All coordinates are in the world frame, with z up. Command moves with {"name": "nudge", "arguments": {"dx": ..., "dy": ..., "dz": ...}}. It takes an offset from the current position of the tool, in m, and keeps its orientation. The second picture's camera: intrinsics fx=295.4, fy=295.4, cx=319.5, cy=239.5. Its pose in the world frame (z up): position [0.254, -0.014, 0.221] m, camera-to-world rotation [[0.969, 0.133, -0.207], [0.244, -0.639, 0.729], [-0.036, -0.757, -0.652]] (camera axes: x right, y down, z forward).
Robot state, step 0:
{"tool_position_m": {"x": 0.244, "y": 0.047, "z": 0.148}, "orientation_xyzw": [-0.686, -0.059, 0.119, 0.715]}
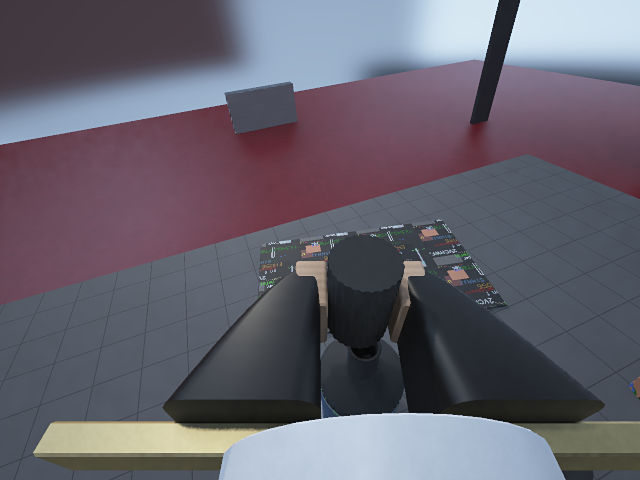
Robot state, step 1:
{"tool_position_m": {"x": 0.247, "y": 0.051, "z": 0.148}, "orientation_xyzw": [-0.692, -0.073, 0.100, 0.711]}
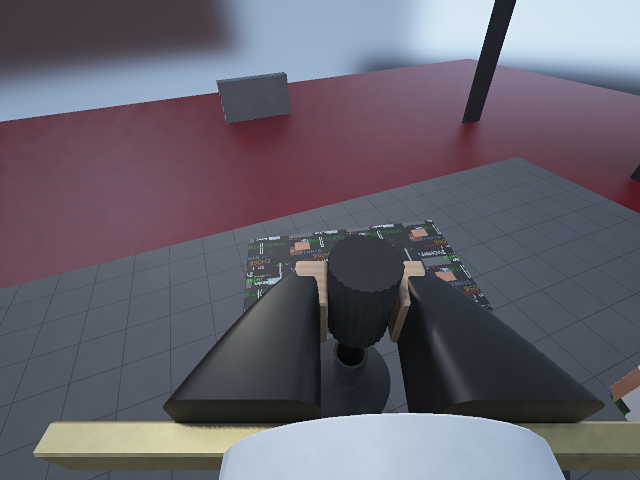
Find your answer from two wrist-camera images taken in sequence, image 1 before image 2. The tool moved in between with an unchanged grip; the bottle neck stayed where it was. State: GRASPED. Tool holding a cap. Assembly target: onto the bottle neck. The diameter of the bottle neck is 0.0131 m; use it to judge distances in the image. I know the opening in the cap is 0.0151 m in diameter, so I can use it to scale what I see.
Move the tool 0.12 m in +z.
{"name": "nudge", "arguments": {"dx": 0.000, "dy": 0.000, "dz": 0.120}}
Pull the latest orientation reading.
[-0.692, -0.073, 0.100, 0.711]
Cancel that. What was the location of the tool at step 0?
{"x": 0.244, "y": 0.047, "z": 0.148}
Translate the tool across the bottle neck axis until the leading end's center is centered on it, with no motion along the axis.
{"name": "nudge", "arguments": {"dx": 0.000, "dy": -0.001, "dz": 0.000}}
